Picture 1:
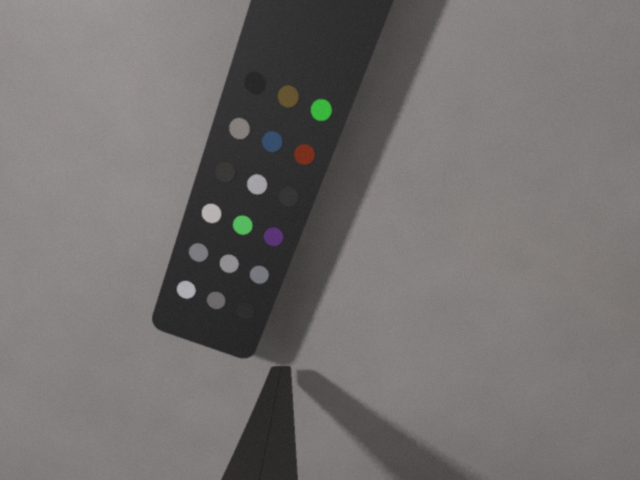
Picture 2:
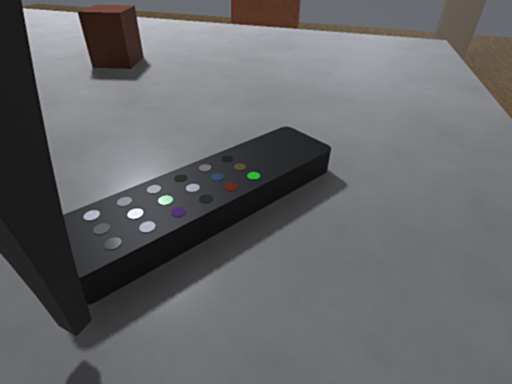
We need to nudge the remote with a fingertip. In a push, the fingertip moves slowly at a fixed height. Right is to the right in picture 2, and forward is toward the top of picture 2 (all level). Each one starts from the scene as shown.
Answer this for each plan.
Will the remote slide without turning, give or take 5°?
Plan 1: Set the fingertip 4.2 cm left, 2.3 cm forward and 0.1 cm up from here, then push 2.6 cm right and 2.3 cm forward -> Yes
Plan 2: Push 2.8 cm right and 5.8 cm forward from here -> No
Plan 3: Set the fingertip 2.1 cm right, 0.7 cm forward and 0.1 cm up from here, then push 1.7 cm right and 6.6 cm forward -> No
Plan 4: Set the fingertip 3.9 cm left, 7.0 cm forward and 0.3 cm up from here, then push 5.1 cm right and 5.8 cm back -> No
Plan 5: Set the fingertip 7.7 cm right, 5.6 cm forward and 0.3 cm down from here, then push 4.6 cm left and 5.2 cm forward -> No
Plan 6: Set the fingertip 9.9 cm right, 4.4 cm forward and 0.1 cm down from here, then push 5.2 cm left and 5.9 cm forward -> No
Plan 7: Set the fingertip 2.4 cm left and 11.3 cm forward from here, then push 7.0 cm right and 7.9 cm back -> No
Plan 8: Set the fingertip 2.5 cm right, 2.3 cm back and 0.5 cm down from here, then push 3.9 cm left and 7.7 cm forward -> No
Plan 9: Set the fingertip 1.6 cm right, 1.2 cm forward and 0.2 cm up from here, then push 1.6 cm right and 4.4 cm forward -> No
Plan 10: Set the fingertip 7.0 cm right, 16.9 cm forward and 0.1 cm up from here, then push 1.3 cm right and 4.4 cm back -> No
